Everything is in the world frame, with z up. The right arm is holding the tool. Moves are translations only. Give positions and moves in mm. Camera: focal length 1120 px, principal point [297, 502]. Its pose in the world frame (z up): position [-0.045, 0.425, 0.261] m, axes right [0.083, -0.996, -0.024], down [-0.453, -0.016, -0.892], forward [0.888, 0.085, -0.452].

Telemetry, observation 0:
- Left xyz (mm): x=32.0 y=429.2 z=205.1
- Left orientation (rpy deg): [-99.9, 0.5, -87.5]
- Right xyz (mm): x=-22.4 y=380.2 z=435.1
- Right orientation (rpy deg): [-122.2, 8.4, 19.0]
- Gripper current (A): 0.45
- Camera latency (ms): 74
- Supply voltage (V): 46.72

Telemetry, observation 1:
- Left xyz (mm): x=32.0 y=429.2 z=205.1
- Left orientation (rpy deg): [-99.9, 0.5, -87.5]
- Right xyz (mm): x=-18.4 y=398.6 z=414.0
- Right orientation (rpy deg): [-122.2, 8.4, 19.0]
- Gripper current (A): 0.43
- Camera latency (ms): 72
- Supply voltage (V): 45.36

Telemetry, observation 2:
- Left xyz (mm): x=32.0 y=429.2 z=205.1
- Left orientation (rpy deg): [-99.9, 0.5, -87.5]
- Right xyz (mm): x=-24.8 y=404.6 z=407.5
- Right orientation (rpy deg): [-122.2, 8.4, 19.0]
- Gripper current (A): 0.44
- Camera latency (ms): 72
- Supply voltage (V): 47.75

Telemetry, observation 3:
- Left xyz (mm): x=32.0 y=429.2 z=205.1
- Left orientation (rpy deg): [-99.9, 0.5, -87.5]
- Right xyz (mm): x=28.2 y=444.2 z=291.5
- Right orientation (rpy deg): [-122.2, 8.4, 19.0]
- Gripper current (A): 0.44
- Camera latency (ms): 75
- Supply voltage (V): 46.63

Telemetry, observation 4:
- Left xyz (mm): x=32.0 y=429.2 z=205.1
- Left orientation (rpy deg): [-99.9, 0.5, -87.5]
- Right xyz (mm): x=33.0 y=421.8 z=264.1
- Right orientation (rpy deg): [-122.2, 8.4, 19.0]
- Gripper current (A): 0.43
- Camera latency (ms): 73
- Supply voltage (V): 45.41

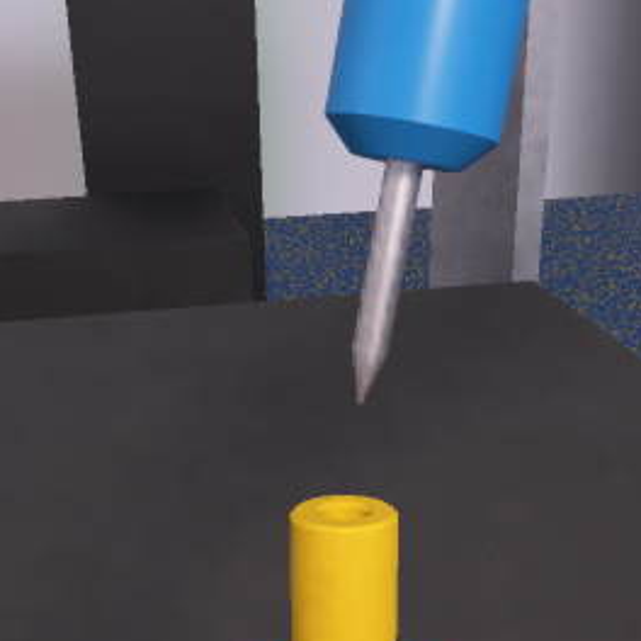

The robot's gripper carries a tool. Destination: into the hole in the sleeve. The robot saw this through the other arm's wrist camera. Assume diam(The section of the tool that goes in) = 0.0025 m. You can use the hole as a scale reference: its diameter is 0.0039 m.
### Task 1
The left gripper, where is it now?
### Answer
x=32.0 y=429.2 z=205.1
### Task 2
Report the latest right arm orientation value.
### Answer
[-122.2, 8.4, 19.0]
